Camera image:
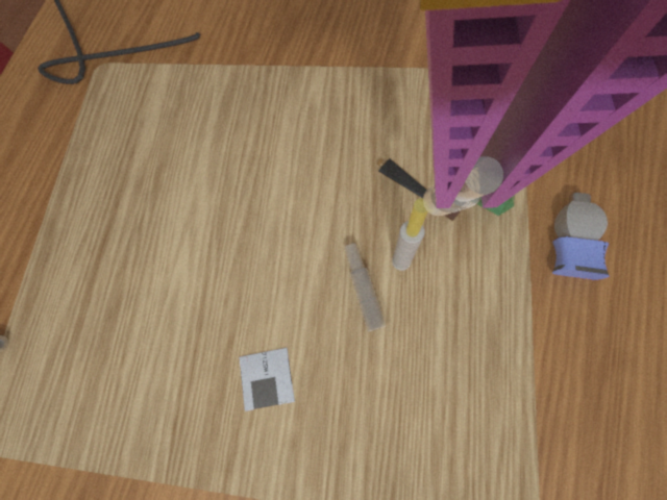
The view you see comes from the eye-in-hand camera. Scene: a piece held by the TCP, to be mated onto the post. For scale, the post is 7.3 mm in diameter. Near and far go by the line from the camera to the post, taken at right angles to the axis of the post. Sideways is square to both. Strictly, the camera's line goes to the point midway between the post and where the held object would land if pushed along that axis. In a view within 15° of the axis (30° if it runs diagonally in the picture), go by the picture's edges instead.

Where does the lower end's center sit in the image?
(439,200)
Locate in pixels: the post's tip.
(421,205)
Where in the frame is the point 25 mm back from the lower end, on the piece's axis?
(451,193)
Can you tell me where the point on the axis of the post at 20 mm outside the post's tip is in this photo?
(428,186)
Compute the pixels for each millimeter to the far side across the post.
2.0
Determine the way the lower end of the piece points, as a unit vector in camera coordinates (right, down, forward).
[0.10, -0.03, 0.99]
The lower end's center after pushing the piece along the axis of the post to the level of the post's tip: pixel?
(435,207)
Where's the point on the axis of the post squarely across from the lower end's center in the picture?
(424,198)
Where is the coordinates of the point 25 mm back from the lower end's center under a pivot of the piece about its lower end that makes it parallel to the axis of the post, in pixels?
(451,173)
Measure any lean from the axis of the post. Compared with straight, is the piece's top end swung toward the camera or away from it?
The top end is swung toward the camera.
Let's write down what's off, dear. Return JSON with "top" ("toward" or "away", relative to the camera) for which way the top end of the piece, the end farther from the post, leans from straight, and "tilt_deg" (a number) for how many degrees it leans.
{"top": "toward", "tilt_deg": 16.6}
